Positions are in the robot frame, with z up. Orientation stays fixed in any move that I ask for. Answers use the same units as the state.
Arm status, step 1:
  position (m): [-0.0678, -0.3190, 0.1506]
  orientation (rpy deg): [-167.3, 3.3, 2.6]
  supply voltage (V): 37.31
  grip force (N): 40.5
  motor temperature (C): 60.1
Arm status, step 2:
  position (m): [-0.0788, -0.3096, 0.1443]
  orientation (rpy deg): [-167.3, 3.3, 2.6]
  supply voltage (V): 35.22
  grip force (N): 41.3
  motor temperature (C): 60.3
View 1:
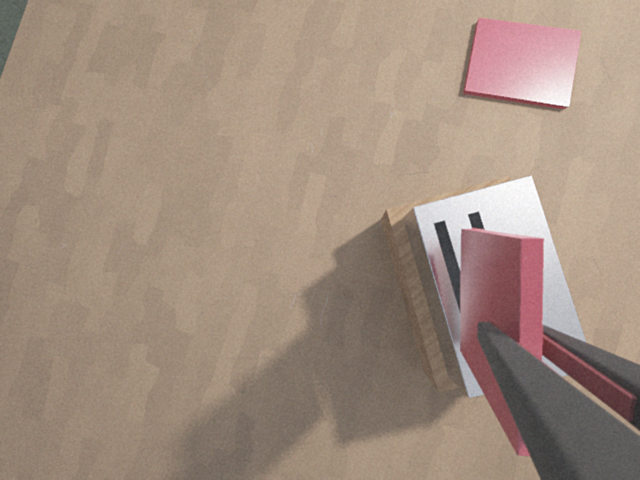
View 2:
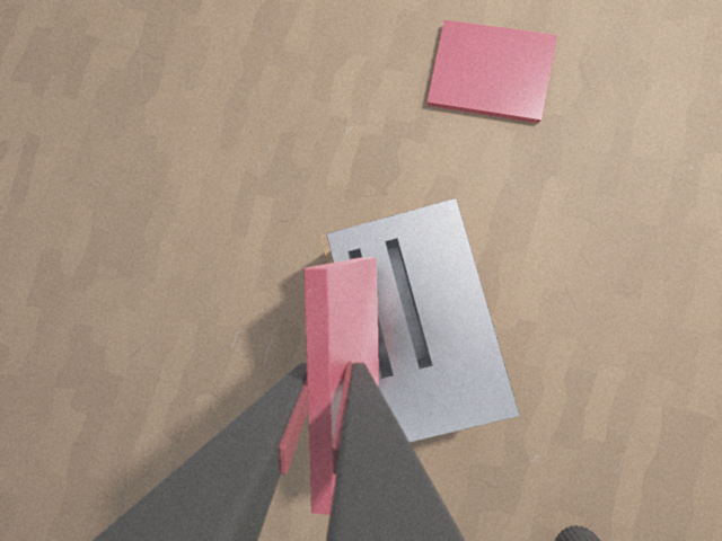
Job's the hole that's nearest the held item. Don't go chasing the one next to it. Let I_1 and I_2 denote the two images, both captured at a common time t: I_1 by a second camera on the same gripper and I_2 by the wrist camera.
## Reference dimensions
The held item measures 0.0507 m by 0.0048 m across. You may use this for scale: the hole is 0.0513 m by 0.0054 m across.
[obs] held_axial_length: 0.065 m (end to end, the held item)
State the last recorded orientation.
[-167.3, 3.3, 2.6]
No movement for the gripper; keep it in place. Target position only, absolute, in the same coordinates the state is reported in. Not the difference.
[-0.0788, -0.3096, 0.1443]
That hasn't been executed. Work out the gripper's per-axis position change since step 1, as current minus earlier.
[-0.0110, 0.0094, -0.0063]
